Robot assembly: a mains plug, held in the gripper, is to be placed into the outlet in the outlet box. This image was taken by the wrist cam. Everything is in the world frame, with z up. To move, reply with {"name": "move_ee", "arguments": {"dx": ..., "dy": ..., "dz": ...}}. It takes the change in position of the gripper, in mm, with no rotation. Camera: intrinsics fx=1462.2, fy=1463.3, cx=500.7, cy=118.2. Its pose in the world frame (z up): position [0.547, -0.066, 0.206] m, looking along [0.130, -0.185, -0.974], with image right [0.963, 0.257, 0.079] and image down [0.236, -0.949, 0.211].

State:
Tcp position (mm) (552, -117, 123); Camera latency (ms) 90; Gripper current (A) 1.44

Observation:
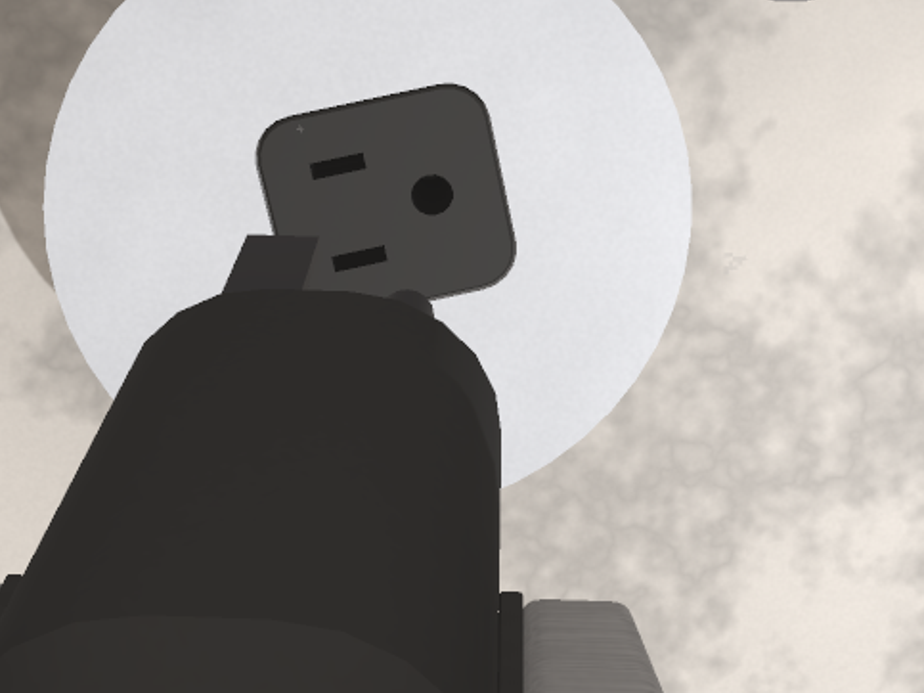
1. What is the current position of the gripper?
(552, -117, 123)
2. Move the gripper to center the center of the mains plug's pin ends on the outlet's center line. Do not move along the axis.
{"name": "move_ee", "arguments": {"dx": 6, "dy": -5, "dz": 0}}
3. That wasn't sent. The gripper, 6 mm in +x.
{"name": "move_ee", "arguments": {"dx": 6, "dy": 0, "dz": 0}}
